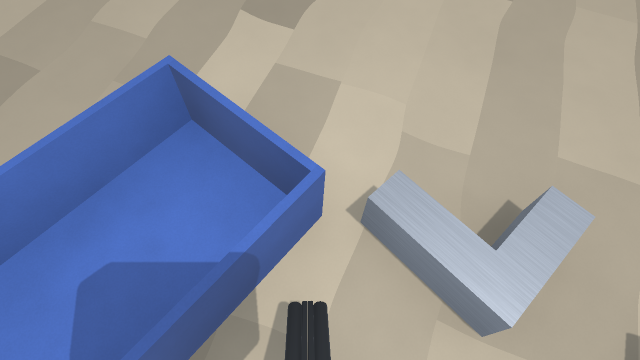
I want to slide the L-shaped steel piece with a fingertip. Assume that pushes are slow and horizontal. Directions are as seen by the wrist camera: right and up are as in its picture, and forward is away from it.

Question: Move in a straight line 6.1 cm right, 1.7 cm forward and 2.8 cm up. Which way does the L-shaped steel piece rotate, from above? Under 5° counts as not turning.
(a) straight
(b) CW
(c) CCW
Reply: b

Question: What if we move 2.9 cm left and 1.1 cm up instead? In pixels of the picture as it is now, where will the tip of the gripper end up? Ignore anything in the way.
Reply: (235, 288)

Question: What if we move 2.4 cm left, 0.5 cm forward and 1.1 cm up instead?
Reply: (249, 284)

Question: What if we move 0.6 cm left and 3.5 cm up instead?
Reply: (293, 228)

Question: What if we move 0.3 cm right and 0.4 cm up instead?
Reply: (314, 306)
